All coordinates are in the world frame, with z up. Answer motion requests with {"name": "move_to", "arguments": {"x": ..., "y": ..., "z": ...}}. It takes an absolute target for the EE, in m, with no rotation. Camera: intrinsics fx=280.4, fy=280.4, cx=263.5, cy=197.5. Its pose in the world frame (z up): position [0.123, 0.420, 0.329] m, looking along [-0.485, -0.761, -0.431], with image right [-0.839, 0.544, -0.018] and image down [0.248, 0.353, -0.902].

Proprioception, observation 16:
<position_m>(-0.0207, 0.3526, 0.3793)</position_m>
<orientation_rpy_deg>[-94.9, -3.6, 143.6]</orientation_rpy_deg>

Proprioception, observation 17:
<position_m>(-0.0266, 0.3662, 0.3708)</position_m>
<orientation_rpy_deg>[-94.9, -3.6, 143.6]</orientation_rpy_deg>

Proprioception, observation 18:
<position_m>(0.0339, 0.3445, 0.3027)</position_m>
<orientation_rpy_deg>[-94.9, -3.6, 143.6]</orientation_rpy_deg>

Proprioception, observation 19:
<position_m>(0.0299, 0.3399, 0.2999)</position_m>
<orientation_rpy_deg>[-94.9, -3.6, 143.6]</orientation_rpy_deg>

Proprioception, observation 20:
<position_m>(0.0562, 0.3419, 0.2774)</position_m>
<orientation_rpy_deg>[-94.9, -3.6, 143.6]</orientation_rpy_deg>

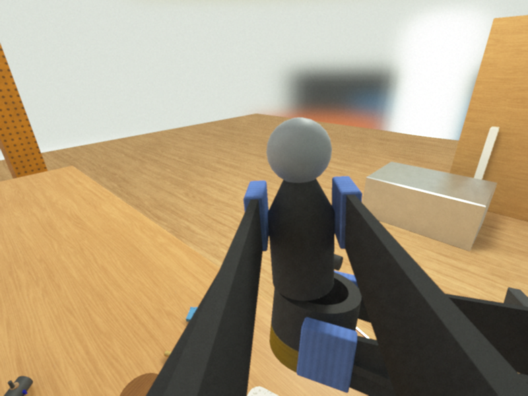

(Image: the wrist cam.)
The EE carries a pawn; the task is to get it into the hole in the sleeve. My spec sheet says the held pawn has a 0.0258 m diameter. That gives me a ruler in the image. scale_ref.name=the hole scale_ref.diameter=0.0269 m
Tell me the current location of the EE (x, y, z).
(0.0562, 0.3419, 0.2774)
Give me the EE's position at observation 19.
(0.0299, 0.3399, 0.2999)
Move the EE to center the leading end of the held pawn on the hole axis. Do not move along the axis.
{"name": "move_to", "arguments": {"x": 0.0489, "y": 0.3437, "z": 0.2762}}
